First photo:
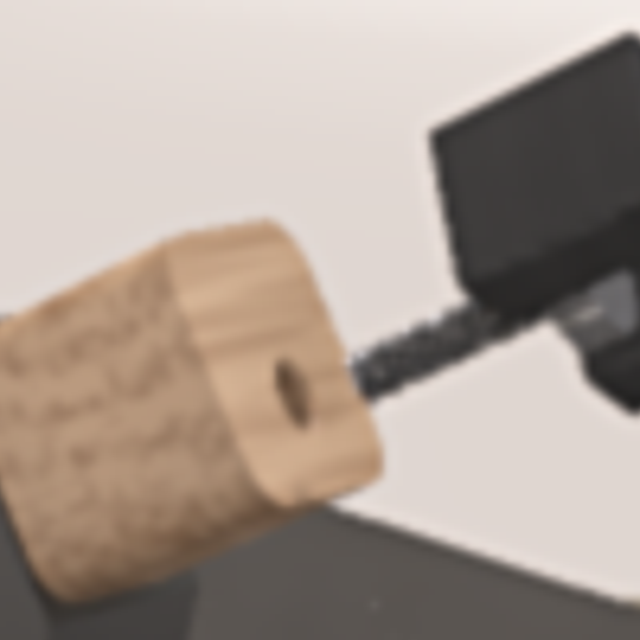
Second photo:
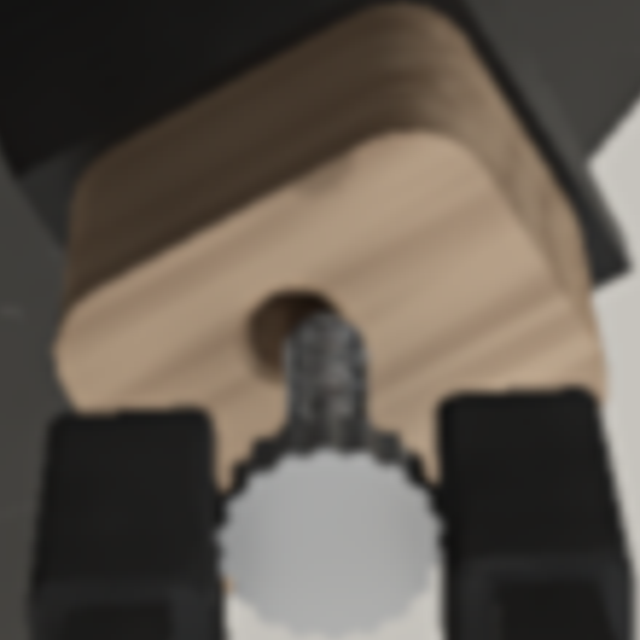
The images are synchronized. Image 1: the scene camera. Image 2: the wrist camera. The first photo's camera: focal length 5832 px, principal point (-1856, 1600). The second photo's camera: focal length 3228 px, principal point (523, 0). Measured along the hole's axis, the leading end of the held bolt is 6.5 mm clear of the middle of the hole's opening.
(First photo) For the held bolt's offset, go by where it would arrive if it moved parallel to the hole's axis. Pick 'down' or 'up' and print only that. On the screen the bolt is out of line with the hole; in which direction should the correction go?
up
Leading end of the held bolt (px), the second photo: (327, 349)
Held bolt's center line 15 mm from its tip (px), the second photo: (329, 483)
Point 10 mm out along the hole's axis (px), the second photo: (298, 417)
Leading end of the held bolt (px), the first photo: (360, 379)
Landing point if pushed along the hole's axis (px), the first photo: (289, 412)

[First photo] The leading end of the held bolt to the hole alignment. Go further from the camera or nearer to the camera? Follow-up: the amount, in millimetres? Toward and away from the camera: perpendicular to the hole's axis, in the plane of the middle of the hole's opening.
2.9 mm further

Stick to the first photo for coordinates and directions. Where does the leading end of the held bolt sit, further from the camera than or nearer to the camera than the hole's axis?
Nearer
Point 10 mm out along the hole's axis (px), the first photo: (405, 345)
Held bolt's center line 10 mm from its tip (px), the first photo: (471, 327)
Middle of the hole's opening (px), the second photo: (296, 336)
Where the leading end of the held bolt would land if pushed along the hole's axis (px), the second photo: (324, 299)

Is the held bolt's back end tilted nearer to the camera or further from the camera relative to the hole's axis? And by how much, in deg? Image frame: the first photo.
1° further
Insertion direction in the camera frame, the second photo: [-0.08, -0.38, 0.92]
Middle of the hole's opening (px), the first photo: (296, 396)

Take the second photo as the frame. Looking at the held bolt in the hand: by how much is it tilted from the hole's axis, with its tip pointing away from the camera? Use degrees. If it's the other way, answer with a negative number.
-1

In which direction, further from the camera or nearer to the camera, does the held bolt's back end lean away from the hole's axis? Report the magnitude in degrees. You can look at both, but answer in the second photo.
1° further
